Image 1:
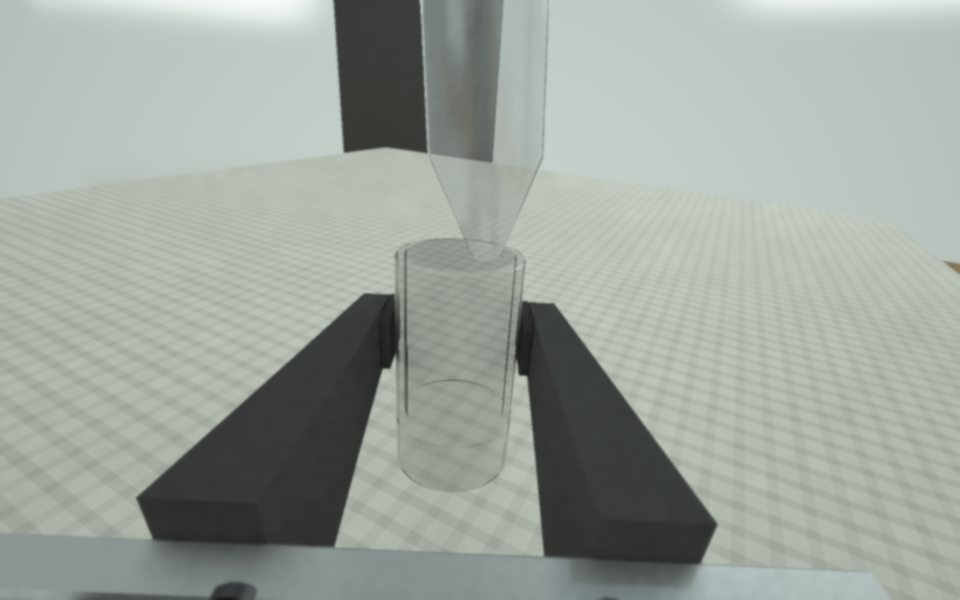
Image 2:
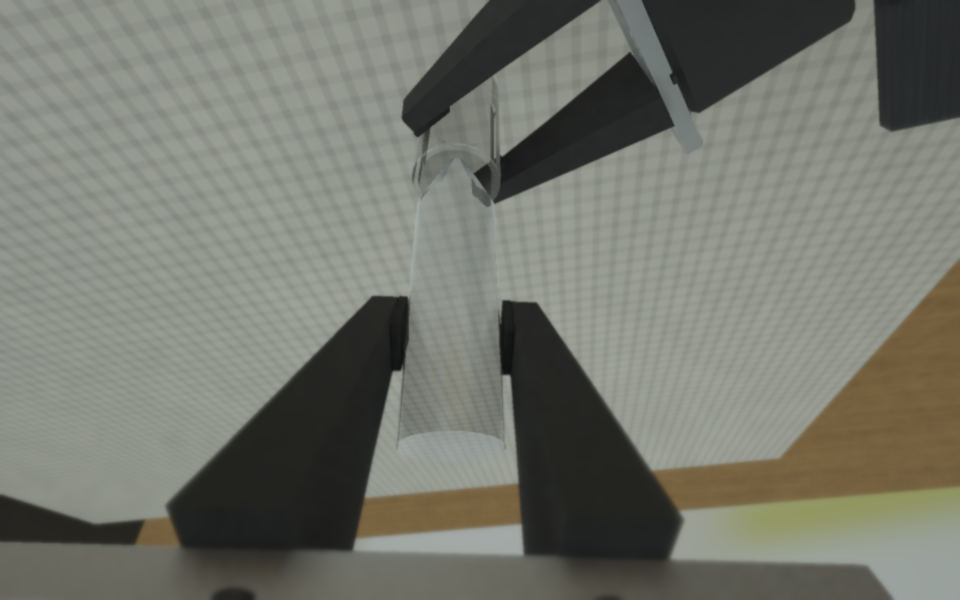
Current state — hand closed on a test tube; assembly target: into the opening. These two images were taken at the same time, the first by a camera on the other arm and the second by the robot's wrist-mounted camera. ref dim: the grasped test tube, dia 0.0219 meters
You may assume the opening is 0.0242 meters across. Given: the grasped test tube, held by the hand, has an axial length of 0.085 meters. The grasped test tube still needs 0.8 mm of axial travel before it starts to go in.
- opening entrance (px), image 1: (460, 253)
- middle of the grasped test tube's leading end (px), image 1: (486, 258)
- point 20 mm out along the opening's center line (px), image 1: (465, 156)
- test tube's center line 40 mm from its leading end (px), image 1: (485, 35)
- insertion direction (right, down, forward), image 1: [-0.06, 0.93, 0.37]
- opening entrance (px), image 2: (456, 182)
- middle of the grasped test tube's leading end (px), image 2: (456, 165)
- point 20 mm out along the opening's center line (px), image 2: (453, 226)
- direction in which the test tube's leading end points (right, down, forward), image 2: [-0.01, -0.83, 0.56]
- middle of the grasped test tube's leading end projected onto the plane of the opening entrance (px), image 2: (457, 163)
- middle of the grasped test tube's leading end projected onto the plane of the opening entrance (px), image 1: (486, 261)

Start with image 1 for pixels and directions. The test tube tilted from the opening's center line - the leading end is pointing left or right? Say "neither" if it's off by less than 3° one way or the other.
right

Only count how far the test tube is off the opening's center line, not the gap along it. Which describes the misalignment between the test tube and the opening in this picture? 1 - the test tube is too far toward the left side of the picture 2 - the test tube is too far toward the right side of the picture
2

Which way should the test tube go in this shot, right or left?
It should go left.

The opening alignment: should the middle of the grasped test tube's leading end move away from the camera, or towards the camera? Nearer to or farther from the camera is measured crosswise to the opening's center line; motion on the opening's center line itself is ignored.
away

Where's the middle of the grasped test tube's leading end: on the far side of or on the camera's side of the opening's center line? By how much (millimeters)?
camera's side, 4.8 mm

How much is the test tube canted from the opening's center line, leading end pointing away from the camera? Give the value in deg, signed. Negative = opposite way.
-1

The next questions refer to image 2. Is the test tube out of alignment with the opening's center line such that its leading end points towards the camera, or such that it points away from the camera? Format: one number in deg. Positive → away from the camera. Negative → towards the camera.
-3
